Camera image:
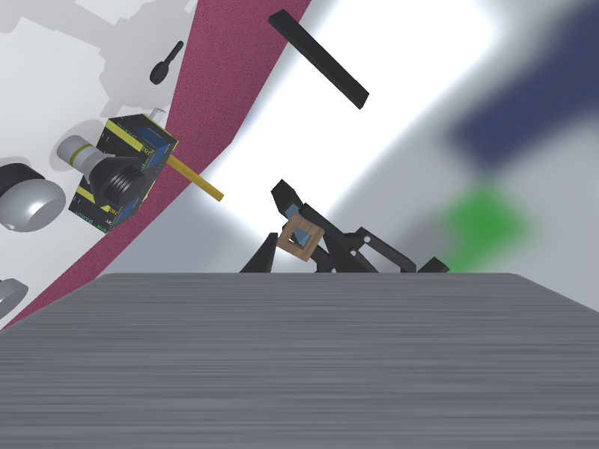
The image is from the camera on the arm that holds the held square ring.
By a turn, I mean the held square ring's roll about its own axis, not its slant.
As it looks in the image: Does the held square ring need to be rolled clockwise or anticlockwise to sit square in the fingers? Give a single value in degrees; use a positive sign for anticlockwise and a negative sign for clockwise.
29
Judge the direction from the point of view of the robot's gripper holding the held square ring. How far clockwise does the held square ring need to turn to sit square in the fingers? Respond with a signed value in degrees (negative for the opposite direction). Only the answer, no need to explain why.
-29
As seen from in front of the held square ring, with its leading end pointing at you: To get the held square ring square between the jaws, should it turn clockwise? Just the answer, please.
Yes
